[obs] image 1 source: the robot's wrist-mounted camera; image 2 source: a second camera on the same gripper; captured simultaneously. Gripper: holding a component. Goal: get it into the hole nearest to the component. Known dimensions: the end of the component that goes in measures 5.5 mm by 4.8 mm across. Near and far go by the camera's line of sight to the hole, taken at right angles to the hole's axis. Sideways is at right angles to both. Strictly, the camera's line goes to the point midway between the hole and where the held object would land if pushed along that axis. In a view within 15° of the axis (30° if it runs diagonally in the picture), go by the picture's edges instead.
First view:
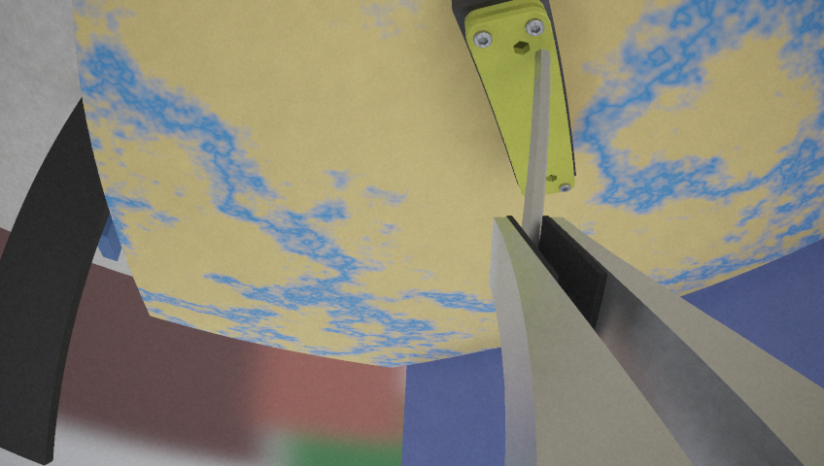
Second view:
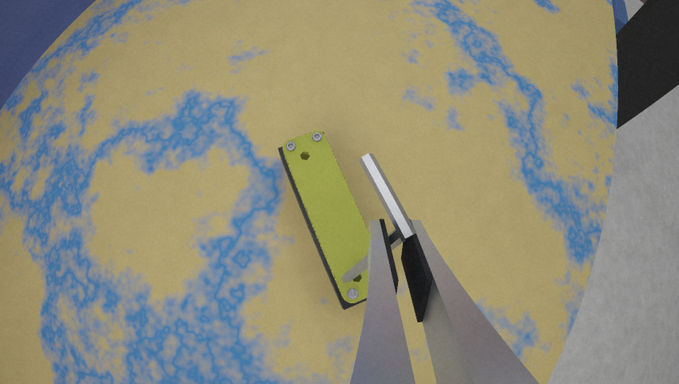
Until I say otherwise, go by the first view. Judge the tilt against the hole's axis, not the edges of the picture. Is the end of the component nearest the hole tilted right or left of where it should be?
right

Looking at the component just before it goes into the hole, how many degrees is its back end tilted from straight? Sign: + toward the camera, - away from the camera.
-4°

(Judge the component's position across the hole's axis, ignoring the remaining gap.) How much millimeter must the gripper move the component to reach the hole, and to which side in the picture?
6.5 mm to the left

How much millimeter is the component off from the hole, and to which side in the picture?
6.5 mm to the right

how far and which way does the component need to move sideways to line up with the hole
6.5 mm left
